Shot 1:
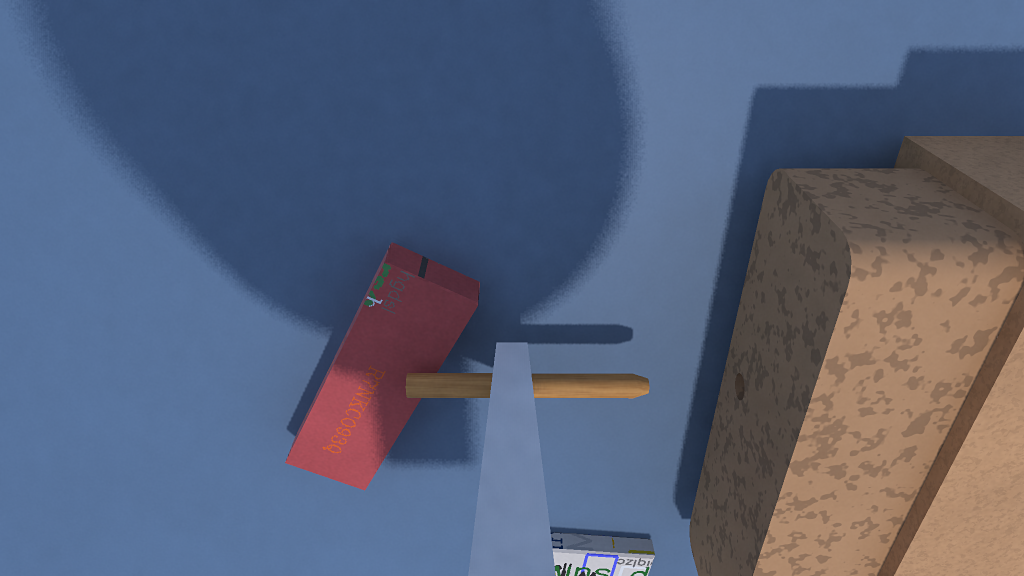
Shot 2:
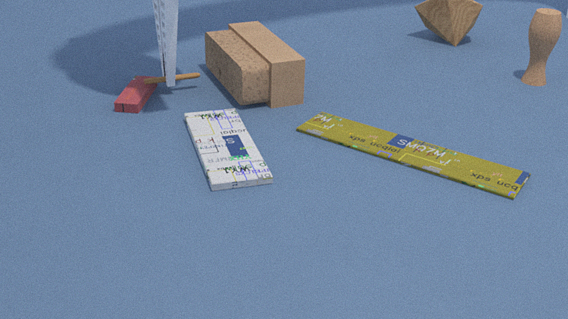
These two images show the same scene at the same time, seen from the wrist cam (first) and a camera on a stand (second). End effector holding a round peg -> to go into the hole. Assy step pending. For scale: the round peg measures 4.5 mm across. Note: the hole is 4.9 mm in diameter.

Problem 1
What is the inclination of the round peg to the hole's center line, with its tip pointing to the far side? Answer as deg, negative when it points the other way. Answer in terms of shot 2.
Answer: 0
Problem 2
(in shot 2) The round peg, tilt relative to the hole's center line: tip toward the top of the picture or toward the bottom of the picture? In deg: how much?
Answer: 0°
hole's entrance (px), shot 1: (739, 386)
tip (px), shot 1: (647, 385)
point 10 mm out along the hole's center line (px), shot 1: (684, 386)
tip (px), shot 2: (199, 74)
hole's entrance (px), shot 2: (220, 72)
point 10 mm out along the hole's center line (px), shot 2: (208, 74)
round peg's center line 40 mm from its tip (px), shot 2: (149, 81)
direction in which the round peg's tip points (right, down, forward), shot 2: [0.92, -0.16, 0.35]
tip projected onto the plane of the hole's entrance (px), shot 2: (220, 72)
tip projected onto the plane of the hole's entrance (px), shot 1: (739, 385)
